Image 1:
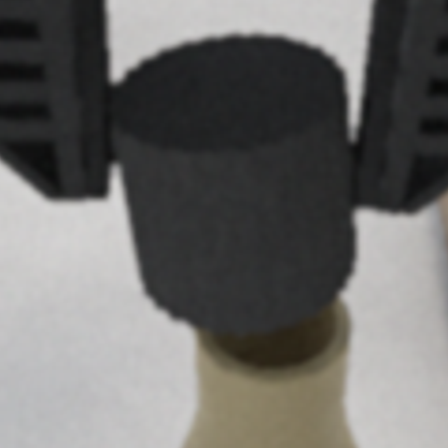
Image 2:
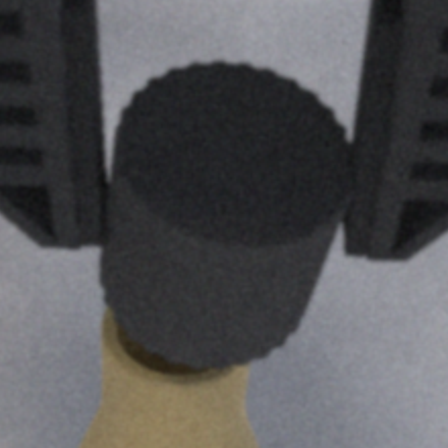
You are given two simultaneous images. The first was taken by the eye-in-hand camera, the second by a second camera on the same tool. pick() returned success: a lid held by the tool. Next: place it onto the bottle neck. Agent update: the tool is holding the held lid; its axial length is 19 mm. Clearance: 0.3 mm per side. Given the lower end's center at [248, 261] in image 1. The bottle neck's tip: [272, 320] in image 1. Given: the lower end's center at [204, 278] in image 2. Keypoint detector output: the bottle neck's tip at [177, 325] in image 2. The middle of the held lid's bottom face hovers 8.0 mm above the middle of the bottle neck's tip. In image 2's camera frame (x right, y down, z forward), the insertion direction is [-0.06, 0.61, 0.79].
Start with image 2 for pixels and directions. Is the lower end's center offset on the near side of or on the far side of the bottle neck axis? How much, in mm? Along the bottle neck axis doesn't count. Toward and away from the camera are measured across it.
Near side, 0.2 mm
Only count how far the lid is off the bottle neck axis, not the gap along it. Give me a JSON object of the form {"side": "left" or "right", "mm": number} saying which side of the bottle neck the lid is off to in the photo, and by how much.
{"side": "right", "mm": 2.5}
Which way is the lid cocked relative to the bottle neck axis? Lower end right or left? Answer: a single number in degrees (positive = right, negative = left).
-5.5
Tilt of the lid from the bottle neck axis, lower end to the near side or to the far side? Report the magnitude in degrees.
Far side, 6.2 degrees
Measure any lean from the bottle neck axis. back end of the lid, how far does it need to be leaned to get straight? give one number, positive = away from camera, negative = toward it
+6.2°
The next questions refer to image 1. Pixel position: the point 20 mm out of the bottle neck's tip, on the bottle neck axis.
[275, 167]
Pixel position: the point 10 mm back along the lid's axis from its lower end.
[237, 176]
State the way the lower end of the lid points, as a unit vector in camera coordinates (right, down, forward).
[0.11, 0.76, 0.65]
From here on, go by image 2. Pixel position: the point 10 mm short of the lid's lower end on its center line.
[220, 216]
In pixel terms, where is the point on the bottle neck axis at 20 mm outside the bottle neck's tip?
[185, 188]
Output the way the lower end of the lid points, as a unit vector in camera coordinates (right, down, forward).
[-0.15, 0.51, 0.84]
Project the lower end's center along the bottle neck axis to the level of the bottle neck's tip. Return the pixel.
[200, 328]
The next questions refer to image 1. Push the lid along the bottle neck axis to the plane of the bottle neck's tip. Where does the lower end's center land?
[248, 318]
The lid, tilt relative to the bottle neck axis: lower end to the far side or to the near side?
Near side
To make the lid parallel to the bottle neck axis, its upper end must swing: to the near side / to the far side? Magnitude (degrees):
Near side, 6.2 degrees
